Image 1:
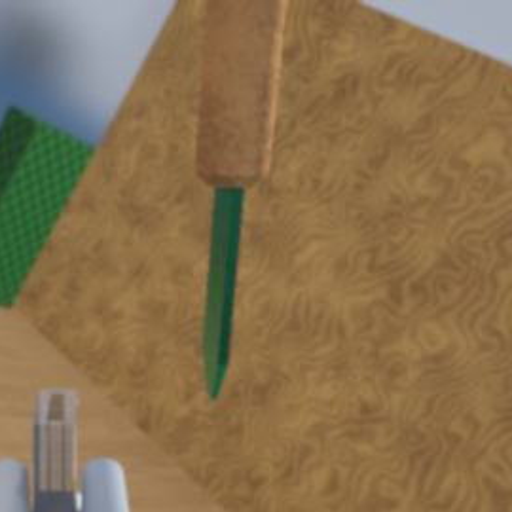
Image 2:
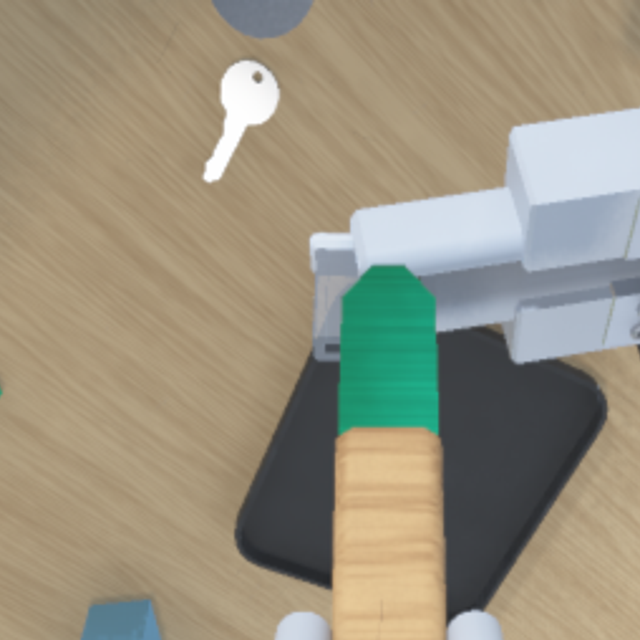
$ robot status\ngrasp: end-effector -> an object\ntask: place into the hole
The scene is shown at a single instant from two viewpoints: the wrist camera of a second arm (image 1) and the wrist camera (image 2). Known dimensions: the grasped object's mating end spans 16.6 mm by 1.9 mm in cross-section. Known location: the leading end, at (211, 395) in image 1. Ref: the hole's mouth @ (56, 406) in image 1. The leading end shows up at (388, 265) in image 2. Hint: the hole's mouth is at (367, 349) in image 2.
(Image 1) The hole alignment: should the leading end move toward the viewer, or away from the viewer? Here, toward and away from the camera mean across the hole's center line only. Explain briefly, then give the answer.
Image 1: leading end at (211, 395), hole at (56, 406)
Image 2: leading end at (388, 265), hole at (367, 349)
Let g be the gap along the axis, d the offset away from image 1's camera, and s the offset to the right in image 1
s ≈ 28.9 mm
In image 1 it looks 2.0 mm out along the axis: 0.95 g + 0.3 d - 0.03 s = 2.0
In image 2 it looks 3.5 mm across the axis (right is positive): -1.0 d + 0.04 s = 3.5
Solving: g = 3.8 mm, d = -2.3 mm
=> away
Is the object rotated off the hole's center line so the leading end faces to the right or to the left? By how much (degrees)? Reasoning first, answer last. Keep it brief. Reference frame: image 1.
Leading end at (211, 395)
50 mm back along its center line: (236, 95)
If it were straight, that would be at (235, 95)
The difference has a component of 1.0 px to the right
At about 6.37 px/mm, that's 1.0 / 6.37 = 0.2 mm
Its rear end leans asin(0.2 / 50) = 0° that way
=> 0°
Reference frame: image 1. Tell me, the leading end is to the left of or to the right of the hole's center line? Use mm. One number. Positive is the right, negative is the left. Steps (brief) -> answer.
Leading end at (211, 395), hole at (56, 406)
Gap along the axis ≈ 3.8 mm
Pushed straight in, it lands at (209, 415)
Its miss has a component of 153.4 px to the right
Scale that way ≈ 5.31 px/mm
Offset = 153.4 / 5.31 = 28.9 mm
=> +28.9
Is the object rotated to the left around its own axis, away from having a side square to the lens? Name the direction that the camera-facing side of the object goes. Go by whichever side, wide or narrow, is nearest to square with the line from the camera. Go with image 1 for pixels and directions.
no
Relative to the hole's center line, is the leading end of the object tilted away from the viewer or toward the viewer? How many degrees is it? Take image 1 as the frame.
away, 1°
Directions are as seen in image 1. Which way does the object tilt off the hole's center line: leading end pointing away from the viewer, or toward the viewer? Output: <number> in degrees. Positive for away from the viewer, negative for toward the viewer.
+1
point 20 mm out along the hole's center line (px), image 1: (56, 301)
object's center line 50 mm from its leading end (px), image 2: (388, 510)
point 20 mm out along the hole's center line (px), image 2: (365, 431)
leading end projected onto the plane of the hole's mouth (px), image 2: (388, 249)
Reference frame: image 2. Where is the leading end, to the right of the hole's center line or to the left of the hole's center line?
right
